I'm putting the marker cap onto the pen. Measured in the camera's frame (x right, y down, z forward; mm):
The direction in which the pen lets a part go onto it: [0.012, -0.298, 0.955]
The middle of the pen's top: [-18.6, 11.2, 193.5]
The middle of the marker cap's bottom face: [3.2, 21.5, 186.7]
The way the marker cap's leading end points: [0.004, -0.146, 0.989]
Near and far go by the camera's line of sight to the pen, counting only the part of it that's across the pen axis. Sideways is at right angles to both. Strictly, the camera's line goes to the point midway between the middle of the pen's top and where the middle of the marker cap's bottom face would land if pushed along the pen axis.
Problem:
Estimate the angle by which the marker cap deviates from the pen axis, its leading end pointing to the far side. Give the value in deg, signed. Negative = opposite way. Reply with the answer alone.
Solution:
+8.9
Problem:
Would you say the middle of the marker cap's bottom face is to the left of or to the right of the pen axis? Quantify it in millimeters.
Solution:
Right, 22.8 mm
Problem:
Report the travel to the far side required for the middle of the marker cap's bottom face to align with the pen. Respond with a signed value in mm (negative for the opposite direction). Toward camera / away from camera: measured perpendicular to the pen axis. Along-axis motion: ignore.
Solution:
-4.8
